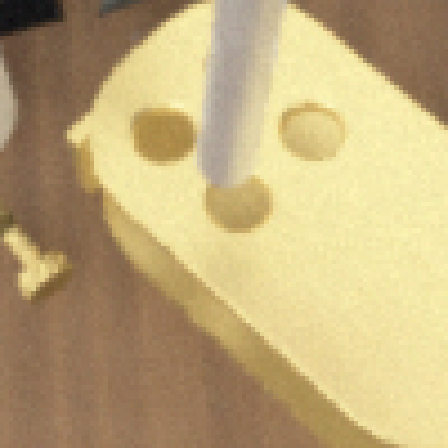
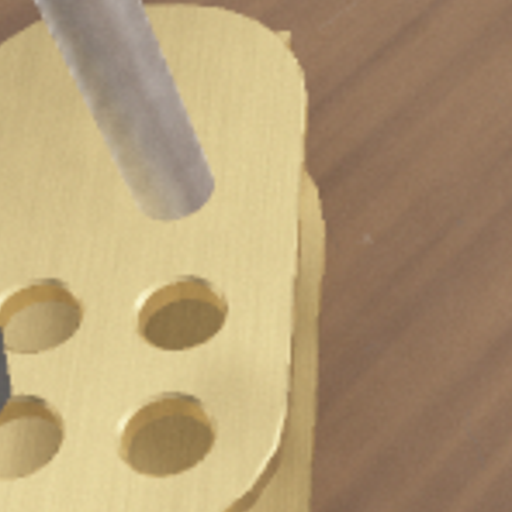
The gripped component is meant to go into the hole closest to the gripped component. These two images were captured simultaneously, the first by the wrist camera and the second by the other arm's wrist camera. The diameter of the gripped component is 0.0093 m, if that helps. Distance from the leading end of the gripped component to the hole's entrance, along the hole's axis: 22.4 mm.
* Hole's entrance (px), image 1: (239, 199)
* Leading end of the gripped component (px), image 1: (226, 160)
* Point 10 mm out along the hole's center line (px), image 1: (239, 176)
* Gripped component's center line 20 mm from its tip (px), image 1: (236, 92)
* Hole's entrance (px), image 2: (179, 312)
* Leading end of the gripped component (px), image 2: (174, 189)
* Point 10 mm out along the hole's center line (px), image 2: (165, 262)
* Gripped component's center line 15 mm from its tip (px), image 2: (130, 93)
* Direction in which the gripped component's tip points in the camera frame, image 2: [0.13, 0.54, 0.83]
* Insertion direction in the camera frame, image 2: [0.01, 0.55, 0.84]
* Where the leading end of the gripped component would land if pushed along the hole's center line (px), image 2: (206, 309)
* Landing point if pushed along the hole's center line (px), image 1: (228, 214)
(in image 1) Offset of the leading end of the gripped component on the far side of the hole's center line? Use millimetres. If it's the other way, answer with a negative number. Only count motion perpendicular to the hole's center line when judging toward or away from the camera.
-2.6
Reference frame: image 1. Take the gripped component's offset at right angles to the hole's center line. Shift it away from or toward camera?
Away
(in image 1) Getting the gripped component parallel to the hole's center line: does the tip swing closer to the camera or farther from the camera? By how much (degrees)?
5 degrees farther
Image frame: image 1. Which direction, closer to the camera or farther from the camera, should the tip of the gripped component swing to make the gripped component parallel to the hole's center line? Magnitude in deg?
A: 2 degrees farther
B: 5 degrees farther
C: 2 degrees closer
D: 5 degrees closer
B
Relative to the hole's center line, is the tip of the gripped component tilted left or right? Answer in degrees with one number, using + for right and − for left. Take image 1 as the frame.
-5
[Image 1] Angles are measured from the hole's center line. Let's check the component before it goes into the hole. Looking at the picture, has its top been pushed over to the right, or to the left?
Right
